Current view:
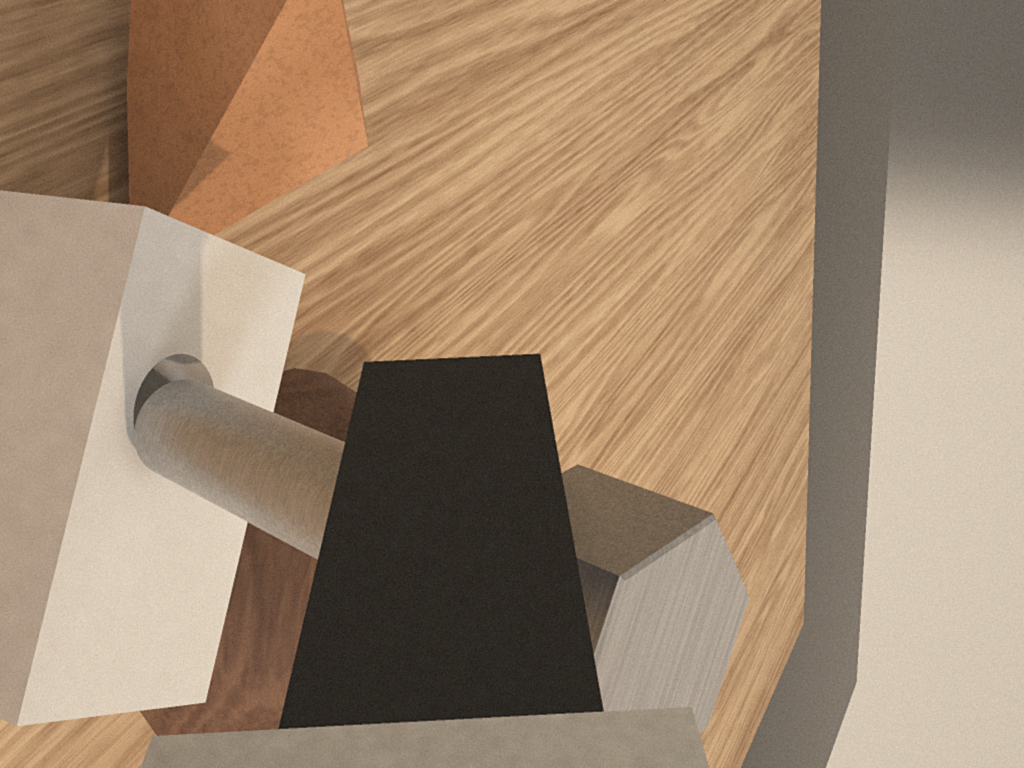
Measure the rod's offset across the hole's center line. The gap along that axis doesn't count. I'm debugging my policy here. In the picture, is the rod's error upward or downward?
Downward
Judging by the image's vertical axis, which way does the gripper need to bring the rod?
Up
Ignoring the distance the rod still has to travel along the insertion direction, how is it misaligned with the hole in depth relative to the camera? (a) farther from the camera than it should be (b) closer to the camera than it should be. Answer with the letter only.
b
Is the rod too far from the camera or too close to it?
Too close to the camera, by 2.6 mm.
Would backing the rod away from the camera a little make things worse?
No
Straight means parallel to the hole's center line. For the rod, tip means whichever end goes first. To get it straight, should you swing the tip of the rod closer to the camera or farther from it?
closer
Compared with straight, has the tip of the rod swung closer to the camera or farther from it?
farther
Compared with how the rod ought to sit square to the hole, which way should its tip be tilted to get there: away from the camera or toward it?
Toward it
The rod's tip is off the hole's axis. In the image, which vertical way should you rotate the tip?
Down
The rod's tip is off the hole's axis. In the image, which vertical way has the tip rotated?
Up
